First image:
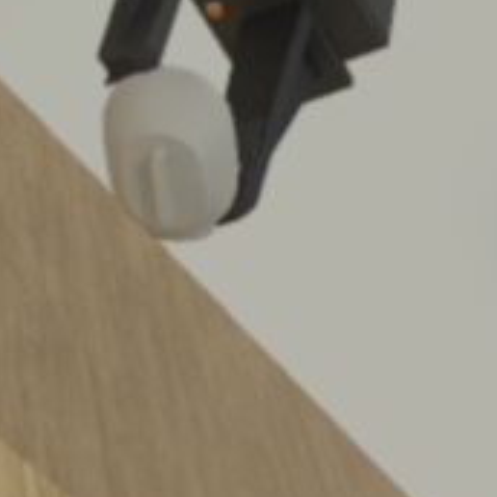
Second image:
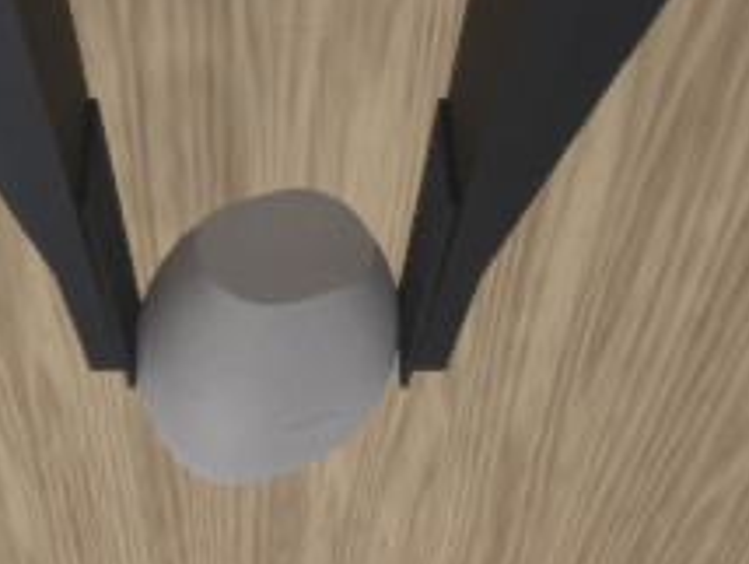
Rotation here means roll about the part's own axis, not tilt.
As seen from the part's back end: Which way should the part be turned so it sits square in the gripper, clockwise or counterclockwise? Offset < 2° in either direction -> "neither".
clockwise

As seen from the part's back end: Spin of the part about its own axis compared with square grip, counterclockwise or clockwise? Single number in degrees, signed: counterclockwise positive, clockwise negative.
26

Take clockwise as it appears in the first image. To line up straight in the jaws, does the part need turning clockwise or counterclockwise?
counterclockwise
